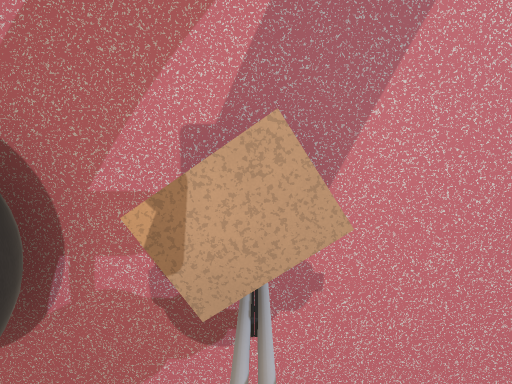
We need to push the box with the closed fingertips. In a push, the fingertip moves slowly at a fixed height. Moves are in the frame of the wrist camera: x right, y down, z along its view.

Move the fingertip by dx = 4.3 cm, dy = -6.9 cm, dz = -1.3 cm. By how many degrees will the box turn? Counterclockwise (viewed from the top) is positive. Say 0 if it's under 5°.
18

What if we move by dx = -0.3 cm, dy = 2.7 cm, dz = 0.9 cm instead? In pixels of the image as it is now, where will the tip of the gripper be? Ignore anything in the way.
[249, 324]

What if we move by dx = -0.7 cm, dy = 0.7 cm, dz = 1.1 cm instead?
[243, 289]
